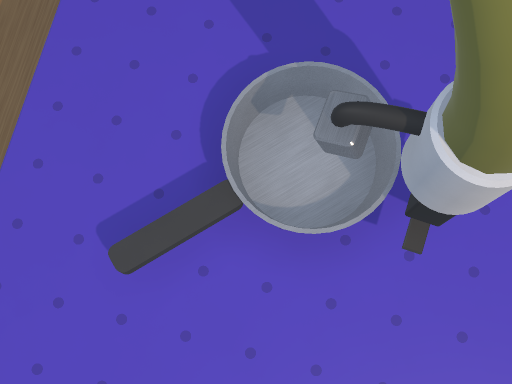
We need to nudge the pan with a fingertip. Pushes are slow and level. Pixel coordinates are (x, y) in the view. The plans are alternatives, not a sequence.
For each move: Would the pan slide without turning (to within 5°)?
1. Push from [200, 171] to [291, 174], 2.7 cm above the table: No.
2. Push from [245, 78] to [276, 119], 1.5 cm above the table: Yes.
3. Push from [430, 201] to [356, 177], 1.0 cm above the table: Yes.
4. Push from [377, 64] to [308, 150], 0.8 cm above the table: Yes.
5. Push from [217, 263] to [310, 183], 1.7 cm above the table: No.
